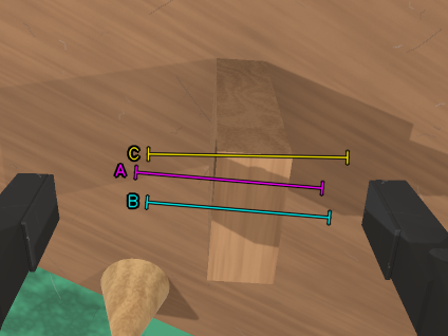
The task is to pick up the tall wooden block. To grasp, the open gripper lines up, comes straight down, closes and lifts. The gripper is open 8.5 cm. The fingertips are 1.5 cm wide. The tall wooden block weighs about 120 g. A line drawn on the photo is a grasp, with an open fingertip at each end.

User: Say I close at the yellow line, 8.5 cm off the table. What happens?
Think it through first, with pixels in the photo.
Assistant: Open fingertips: (148, 154) and (347, 157)
Way in: clear.
The fingers overlap it by 2.3 cm from their tips.
Width at the pads: 2.8 cm
Once gripped, the pads press on it head-on.
Weight: about 120 g
Center of mass: (240, 154), 1.7 cm horizontally from the middle of where it's gripped
The pads can hold that.
Answer: It's held firmly, and lifts cleanly.
